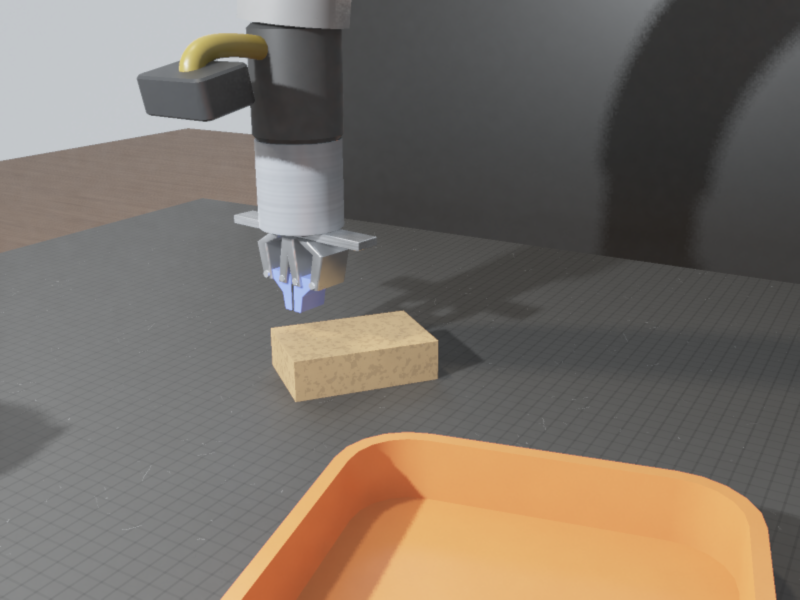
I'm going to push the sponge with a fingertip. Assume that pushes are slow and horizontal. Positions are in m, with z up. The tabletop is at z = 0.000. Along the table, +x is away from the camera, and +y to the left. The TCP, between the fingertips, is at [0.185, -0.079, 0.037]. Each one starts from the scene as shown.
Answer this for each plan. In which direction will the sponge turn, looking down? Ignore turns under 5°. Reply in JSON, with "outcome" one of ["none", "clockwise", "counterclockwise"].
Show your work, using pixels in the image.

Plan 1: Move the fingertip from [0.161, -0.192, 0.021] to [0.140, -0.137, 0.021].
Center of mass: [353, 353]
Path: [473, 339] to [389, 352]
Looking along the push, its line passes 0.025 m left of the center of mass.
Pushing on the left turns it clockwise.
Answer: {"outcome": "clockwise"}

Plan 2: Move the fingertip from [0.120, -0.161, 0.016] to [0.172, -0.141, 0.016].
Center of mass: [353, 353]
Path: [427, 373] to [395, 341]
Looking along the push, its line passes 0.031 m right of the center of mass.
Pushing on the right turns it counterclockwise.
Answer: {"outcome": "counterclockwise"}

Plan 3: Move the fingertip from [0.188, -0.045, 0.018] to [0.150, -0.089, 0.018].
Center of mass: [353, 353]
Path: [257, 330] to [314, 351]
Looking along the push, its line passes 0.022 m right of the center of mass.
Pushing on the right turns it counterclockwise.
Answer: {"outcome": "counterclockwise"}

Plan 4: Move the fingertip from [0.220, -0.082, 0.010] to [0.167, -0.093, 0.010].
Center of mass: [353, 353]
Path: [314, 324] to [324, 352]
Looking along the push, its line passes 0.017 m right of the center of mass.
Pushing on the right turns it counterclockwise.
Answer: {"outcome": "counterclockwise"}
